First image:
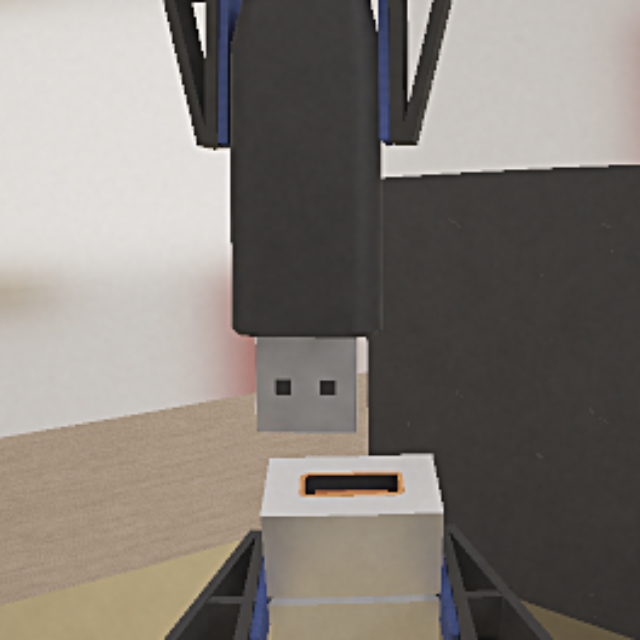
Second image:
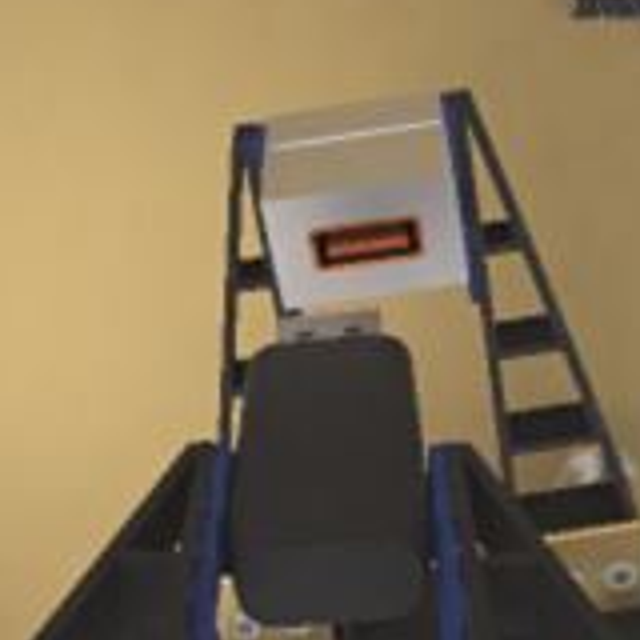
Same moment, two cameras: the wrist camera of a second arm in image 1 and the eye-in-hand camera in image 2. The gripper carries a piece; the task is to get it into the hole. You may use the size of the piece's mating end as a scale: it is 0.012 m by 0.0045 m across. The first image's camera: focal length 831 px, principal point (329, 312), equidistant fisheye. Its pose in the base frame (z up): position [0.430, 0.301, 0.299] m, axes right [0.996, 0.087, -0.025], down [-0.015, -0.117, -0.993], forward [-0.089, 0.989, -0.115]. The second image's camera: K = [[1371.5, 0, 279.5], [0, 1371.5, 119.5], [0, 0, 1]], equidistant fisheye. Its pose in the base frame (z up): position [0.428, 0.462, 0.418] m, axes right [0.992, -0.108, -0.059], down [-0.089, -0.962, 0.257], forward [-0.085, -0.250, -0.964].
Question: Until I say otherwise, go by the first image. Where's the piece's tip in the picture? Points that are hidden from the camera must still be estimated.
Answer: (307, 429)
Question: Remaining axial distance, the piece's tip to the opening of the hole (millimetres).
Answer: 10.5 mm
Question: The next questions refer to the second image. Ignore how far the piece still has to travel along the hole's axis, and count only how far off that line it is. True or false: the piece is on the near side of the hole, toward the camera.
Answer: False
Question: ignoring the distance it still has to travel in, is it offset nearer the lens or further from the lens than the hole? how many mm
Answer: further from the lens, 5.1 mm
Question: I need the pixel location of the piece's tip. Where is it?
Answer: (330, 330)
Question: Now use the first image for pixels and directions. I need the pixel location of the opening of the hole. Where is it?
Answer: (351, 484)
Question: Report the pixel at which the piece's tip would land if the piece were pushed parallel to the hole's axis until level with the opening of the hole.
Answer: (311, 502)
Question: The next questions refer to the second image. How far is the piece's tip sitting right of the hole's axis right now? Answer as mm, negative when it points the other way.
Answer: -4.5
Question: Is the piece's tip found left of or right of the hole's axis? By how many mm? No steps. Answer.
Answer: 4.5 mm left
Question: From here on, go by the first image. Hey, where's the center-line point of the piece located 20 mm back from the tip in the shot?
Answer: (306, 265)
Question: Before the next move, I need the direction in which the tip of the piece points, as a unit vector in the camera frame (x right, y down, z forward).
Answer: [0.00, 0.99, 0.11]
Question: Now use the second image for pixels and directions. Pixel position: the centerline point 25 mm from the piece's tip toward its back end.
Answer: (330, 431)
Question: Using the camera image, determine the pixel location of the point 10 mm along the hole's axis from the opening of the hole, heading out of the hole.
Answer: (369, 290)
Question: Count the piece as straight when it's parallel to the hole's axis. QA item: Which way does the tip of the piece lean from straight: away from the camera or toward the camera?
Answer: The tip leans 12° away from the camera.
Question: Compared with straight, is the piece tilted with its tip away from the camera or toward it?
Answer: It's tilted with its tip away from the camera.
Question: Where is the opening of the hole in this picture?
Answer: (366, 243)
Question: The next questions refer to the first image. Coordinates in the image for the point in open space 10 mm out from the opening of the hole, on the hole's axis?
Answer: (349, 416)
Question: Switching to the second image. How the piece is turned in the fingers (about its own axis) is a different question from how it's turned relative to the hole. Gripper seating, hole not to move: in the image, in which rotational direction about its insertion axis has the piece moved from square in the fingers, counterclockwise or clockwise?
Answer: Counterclockwise
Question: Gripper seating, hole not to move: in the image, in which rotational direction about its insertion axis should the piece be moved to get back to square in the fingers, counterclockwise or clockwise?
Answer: Clockwise
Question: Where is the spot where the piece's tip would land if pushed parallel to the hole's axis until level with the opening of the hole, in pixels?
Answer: (330, 280)
